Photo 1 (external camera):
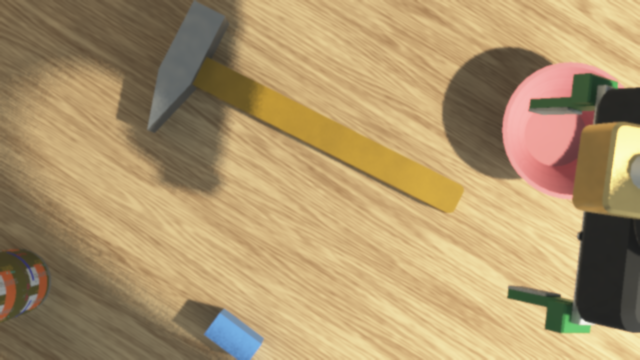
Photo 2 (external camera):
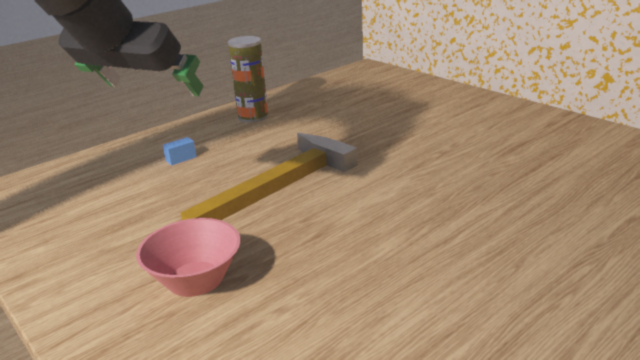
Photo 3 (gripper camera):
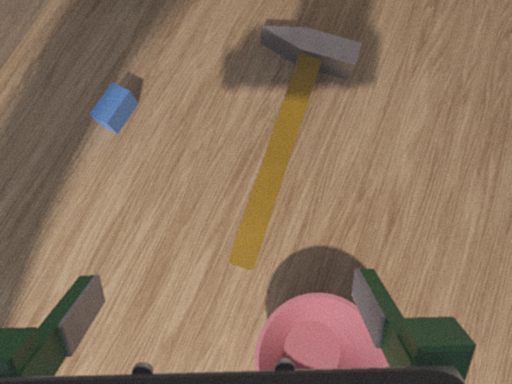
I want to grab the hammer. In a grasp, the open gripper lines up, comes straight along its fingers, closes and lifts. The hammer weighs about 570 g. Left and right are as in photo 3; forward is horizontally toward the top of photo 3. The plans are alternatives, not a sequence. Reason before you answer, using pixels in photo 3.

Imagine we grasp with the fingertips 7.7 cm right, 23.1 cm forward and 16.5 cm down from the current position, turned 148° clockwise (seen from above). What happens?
Open fingertips: (277, 75) and (353, 31)
Their height above the table: 2.0 cm
Way in: clear.
The fingers overlap it by 1.4 cm from their tips.
They meet a corner or a slope.
That's too steep for friction to hold.
Answer: It slips out of the fingers as they lift.

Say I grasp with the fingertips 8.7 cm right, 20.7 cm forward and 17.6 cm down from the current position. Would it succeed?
Open fingertips: (278, 79) and (370, 78)
Their height above the table: 0.9 cm
Way in: clear.
The fingers overlap it by 1.9 cm from their tips.
Width at the pads: 2.5 cm
Once gripped, the pads press on it head-on.
Weight: about 570 g
Center of mass: (312, 63)
The pads can hold that.
Answer: Yes.

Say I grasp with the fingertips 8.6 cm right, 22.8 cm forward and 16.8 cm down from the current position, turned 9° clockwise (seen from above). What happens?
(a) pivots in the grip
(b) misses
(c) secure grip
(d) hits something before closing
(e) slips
Open fingertips: (278, 52) and (370, 62)
Their height above the table: 1.7 cm
Way in: clear.
The fingers overlap it by 1.5 cm from their tips.
Width at the pads: 6.8 cm
Once gripped, the pads press on it about 15° from head-on.
Weight: about 570 g
Center of mass: (312, 63)
The pads can hold that.
Answer: c
